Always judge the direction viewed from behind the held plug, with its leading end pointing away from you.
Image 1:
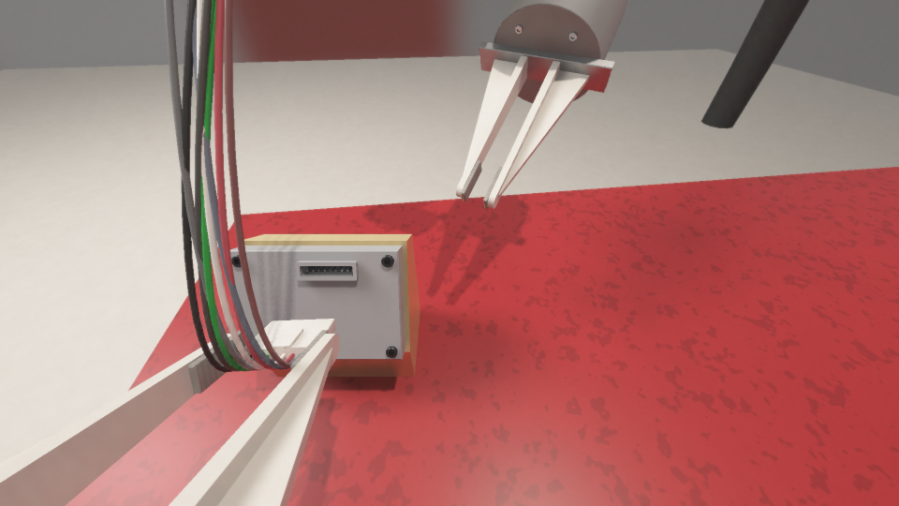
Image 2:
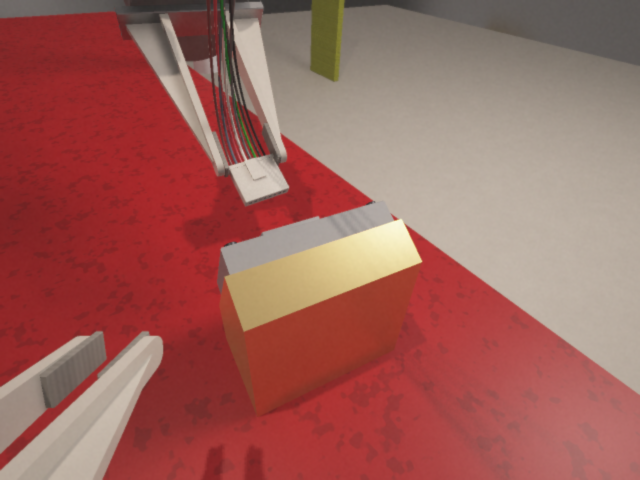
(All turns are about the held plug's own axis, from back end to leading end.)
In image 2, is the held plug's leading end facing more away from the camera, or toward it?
toward
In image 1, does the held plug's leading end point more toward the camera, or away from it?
away
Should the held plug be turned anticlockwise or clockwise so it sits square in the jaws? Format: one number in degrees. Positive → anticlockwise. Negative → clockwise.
0
